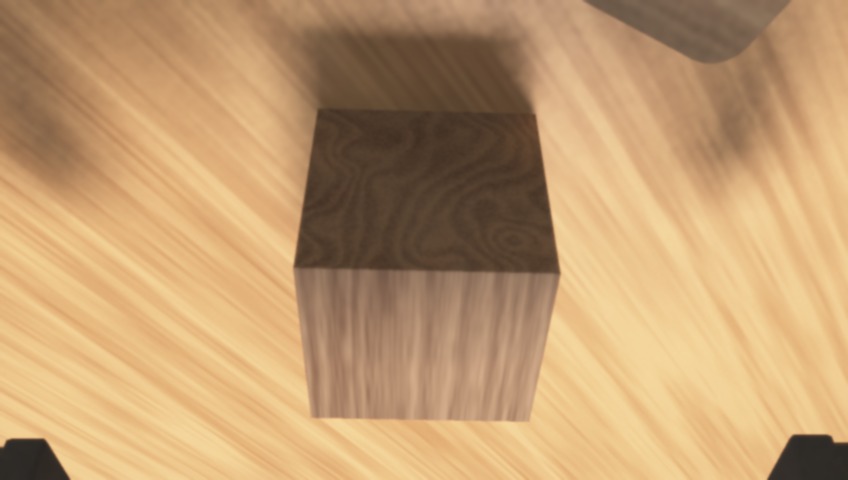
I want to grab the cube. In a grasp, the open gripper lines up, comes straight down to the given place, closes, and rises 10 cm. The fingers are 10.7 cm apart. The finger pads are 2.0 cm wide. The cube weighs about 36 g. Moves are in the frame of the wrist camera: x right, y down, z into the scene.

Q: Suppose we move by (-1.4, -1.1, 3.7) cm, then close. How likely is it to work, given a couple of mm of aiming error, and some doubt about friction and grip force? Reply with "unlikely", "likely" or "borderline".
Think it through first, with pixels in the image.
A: Open fingertips: (80, 366) and (621, 363)
Their height above the table: 2.2 cm
Way in: clear.
The fingers overlap it by 1.7 cm from their tips.
They meet a corner or a slope.
That's too steep for friction to hold.
Answer: unlikely

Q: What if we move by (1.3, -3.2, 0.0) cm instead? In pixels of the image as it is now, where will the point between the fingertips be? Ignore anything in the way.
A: (500, 266)

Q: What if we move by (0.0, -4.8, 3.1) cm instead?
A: (419, 179)

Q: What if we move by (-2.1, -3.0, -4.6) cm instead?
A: (203, 306)

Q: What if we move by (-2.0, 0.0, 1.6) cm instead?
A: (300, 449)

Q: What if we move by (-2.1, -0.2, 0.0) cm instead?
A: (279, 461)

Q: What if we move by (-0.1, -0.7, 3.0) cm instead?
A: (416, 393)
